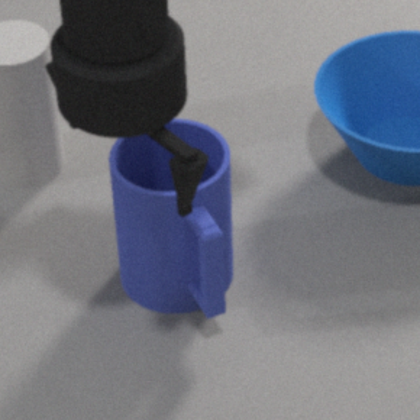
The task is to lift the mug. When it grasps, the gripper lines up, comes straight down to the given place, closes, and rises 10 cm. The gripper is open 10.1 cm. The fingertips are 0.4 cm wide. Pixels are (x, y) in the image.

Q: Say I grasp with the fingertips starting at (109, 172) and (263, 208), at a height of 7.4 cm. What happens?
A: It's held firmly, and lifts cleanly.
